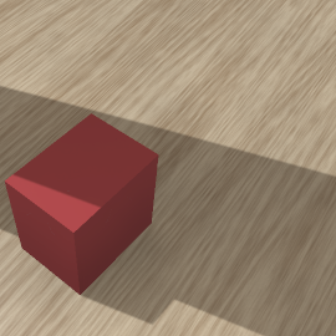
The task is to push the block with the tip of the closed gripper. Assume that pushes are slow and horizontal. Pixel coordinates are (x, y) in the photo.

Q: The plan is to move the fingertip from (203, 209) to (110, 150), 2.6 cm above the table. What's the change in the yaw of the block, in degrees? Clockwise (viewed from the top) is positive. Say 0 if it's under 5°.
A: -50
